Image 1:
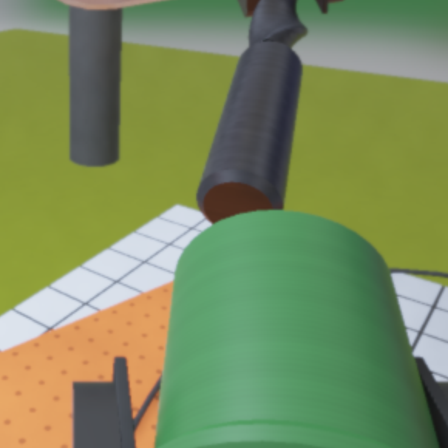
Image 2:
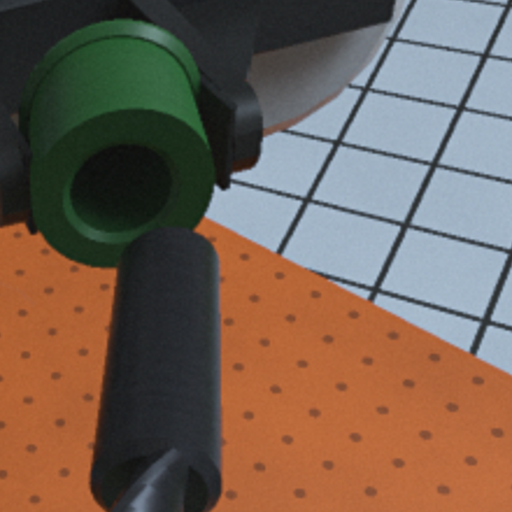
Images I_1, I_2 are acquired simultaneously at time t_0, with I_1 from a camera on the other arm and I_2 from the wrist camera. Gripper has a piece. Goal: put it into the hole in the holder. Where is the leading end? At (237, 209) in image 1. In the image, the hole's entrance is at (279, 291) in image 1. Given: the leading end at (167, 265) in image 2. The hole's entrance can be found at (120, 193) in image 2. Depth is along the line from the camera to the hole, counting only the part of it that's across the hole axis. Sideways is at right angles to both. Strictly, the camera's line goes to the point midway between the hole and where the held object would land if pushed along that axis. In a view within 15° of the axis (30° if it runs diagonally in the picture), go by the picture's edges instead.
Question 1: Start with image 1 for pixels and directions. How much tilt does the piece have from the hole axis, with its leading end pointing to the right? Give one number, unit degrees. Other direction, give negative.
-8
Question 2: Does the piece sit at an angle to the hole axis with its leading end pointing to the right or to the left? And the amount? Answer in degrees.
left, 8°
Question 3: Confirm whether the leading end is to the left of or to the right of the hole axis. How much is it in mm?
left, 4 mm
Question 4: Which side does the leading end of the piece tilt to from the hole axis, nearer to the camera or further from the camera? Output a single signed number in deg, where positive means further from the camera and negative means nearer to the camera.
1
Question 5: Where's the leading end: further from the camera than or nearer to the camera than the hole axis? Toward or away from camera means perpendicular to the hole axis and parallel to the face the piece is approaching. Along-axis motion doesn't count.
further
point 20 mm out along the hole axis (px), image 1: (270, 173)
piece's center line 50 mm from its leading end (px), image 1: (277, 33)
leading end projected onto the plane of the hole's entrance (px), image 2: (154, 202)
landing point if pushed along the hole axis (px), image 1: (237, 296)
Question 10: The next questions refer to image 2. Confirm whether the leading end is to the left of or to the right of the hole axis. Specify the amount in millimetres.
right, 3 mm
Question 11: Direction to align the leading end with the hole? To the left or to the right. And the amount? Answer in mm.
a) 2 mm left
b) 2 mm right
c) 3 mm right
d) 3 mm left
d
